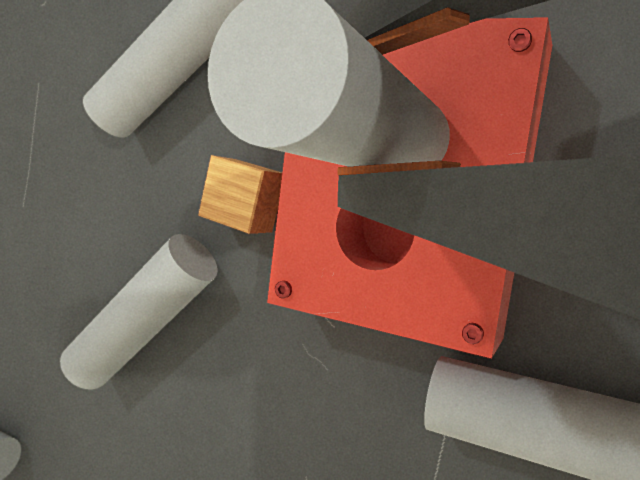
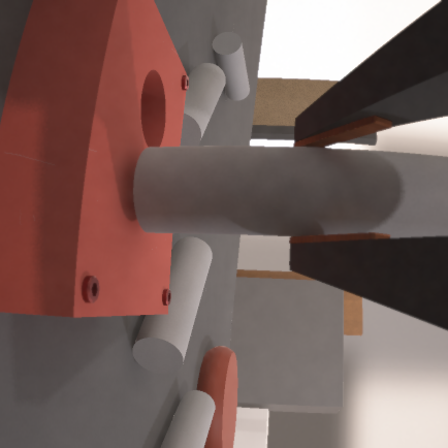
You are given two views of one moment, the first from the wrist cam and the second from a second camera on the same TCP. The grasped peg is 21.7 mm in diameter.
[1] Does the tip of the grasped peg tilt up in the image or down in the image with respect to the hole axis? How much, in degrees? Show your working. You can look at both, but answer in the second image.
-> Tip at (149, 190)
50 mm back along its center line: (351, 194)
If it were straight, that would be at (350, 195)
The difference has a component of 2.1 px up in the image
At about 4.1 px/mm, that's 2.1 / 4.1 = 0.5 mm
Its rear end leans asin(0.5 / 50) = 1° that way, so its tip points down in the image
=> 1° down
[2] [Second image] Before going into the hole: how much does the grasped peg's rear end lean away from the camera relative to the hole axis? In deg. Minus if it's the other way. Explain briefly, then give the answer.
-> If it were straight, the grasped peg would be seen about 72° from end-on
It's seen about 70° from end-on
Its rear end leans 72 - 70 = 2° closer to the camera, so its tip points farther from the camera
=> -2
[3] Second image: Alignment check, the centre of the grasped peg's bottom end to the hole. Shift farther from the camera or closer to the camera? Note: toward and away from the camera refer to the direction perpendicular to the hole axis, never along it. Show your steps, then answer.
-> The second image: tip at (149, 190), hole at (154, 110)
The first image: tip at (408, 137), hole at (374, 228)
Let g be the gap along the axis, d the offset away from the second image's camera, and s the offset downward in the second image
s ≈ 21.5 mm
In the second image it looks -1.7 mm out along the axis: 0.95 g + 0.3 d - 0.03 s = -1.7
In the first image it looks -10.7 mm out along the axis: 0.34 g + 0.93 d + 0.13 s = -10.7
Solving: g = 3.9 mm, d = -15.9 mm
=> farther
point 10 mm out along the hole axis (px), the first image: (361, 229)
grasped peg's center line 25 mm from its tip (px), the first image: (380, 123)
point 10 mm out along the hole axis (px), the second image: (188, 109)
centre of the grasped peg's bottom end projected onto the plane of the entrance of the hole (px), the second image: (135, 190)
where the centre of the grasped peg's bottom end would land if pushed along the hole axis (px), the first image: (412, 139)
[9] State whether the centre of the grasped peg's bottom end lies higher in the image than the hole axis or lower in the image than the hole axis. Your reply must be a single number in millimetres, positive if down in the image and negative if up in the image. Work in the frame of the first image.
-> -25.8
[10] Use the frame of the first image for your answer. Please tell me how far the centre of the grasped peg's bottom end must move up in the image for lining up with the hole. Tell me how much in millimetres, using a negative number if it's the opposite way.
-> -25.8
